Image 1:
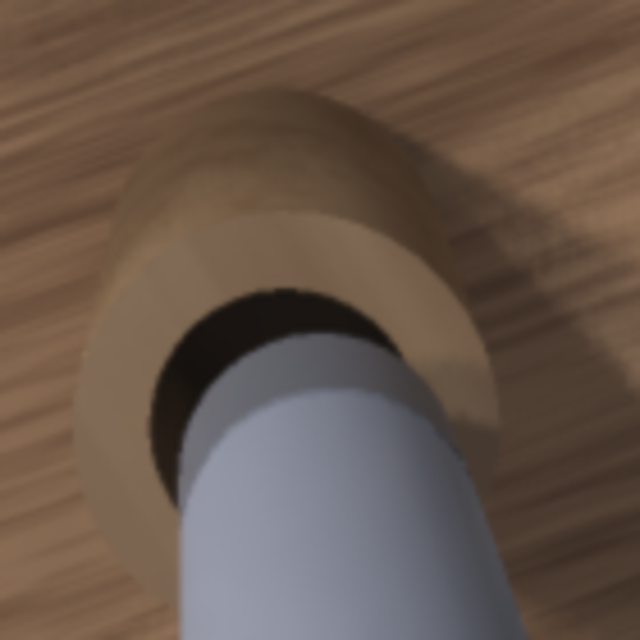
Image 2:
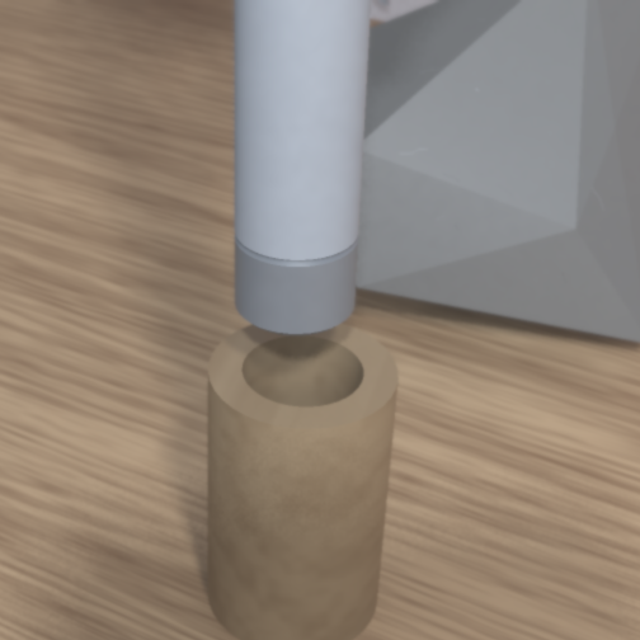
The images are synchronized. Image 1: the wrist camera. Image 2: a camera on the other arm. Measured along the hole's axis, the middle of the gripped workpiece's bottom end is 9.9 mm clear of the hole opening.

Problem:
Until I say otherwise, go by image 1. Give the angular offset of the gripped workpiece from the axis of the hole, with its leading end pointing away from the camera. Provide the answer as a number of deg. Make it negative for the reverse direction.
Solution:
-1
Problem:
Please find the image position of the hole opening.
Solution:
(285, 426)
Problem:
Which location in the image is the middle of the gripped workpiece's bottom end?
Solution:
(319, 470)
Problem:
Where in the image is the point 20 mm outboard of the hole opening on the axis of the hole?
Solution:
(292, 539)
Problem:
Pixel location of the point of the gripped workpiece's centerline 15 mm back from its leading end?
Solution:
(336, 565)
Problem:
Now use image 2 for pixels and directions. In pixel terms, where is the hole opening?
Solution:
(302, 370)
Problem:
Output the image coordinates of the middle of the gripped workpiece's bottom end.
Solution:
(294, 307)
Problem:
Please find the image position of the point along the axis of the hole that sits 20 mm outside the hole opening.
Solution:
(308, 249)
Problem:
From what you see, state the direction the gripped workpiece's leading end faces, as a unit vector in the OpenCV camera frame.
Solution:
[0.03, 0.83, 0.55]
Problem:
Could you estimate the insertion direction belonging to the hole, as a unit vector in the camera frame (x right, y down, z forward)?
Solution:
[0.02, 0.82, 0.57]
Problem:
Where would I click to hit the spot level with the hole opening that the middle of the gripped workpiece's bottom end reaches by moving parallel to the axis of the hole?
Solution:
(291, 365)
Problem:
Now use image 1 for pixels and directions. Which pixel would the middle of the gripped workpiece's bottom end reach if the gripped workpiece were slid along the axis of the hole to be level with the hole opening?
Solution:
(314, 419)
